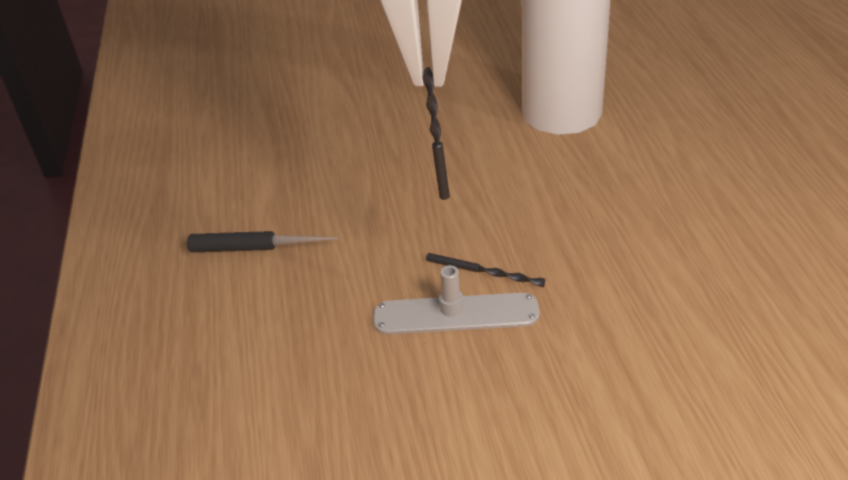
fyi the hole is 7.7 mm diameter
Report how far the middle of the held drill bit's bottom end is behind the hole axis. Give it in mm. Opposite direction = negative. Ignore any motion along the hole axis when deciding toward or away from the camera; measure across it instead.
0
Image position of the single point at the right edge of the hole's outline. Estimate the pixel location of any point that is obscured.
(455, 271)
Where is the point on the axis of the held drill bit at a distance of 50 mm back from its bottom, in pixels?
(434, 126)
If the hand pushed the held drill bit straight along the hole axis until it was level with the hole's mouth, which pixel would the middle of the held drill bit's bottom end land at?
(449, 270)
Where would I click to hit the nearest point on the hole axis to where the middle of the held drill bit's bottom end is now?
(444, 197)
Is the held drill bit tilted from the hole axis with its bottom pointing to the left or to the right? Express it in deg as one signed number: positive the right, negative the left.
3
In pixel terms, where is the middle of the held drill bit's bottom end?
(444, 197)
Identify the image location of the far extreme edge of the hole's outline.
(449, 267)
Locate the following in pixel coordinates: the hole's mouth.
(449, 271)
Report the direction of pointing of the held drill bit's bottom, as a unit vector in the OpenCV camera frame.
[0.13, 0.76, 0.64]
